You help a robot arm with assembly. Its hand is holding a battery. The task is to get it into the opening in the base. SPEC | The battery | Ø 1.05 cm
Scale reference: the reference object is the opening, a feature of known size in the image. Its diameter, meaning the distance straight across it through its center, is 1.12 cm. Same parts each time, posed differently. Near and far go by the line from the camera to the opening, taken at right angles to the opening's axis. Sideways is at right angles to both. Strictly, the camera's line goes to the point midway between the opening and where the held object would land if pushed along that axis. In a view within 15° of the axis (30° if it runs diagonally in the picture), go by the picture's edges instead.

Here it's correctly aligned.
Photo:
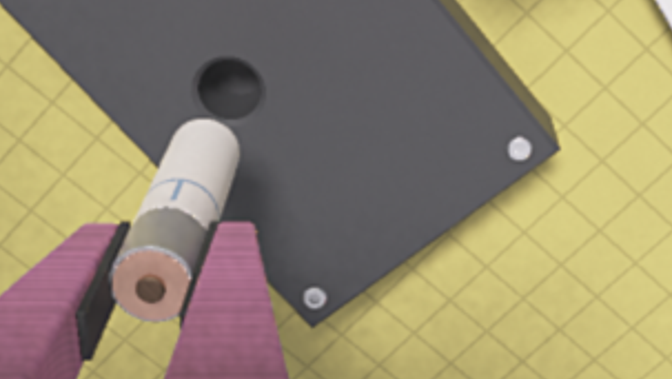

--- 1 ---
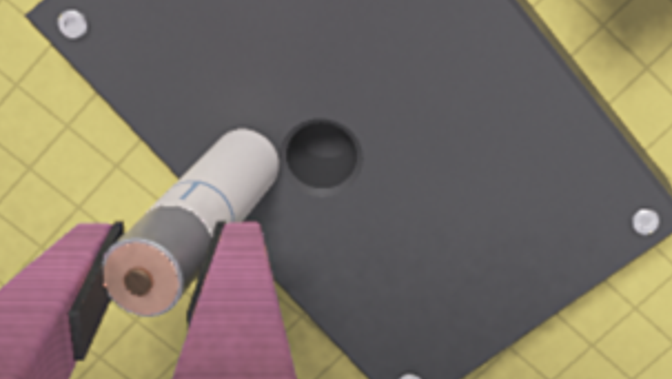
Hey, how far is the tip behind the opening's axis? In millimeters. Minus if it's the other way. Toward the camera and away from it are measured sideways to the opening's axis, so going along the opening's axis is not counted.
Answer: 3.0

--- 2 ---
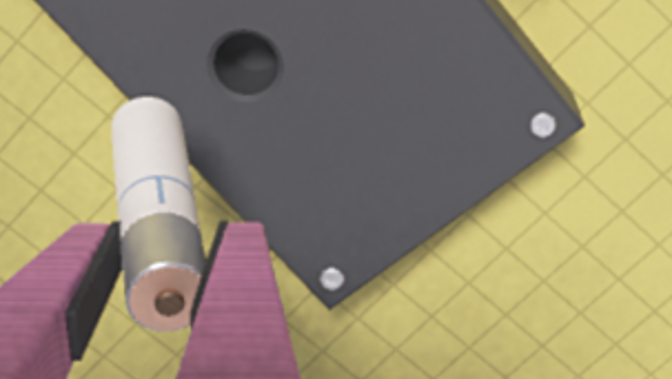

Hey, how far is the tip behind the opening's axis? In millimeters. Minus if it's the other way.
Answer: 6.7

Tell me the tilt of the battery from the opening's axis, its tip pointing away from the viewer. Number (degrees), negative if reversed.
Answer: -1

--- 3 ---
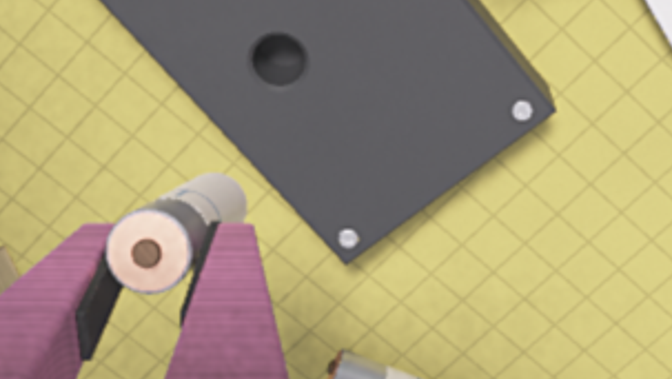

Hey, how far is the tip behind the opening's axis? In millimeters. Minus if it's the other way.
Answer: 1.9

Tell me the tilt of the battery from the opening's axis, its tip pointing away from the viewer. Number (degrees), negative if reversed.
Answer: 16

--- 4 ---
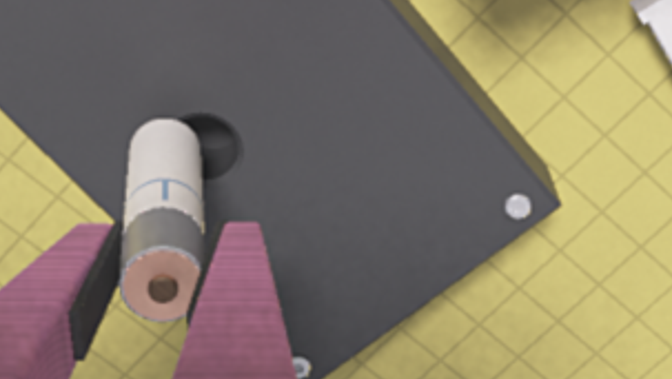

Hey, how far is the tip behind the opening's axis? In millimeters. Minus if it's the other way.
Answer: -1.2

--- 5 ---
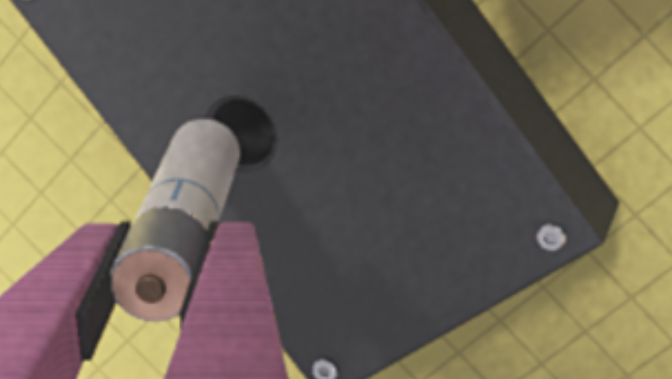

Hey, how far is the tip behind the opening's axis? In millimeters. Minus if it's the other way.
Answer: 1.6

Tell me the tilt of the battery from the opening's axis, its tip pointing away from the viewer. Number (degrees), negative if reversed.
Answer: 13

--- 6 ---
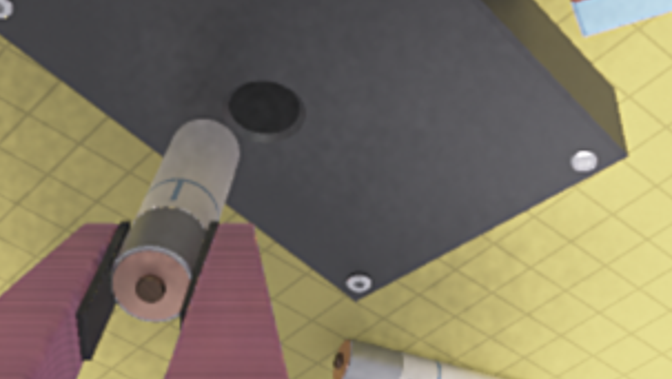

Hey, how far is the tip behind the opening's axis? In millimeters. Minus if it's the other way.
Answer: 4.3

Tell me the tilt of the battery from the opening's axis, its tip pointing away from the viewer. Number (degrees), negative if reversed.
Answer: 21

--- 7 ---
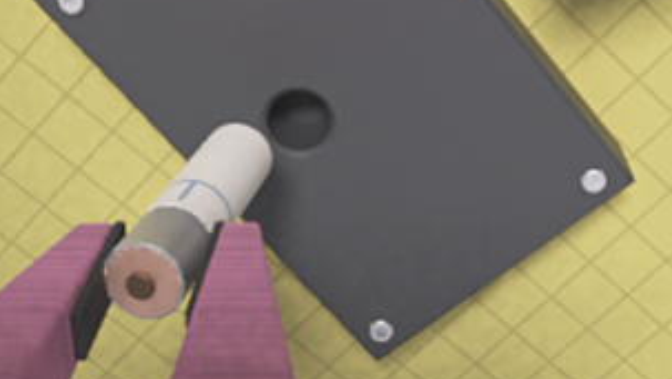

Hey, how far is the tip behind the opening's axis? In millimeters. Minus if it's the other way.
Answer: -0.5
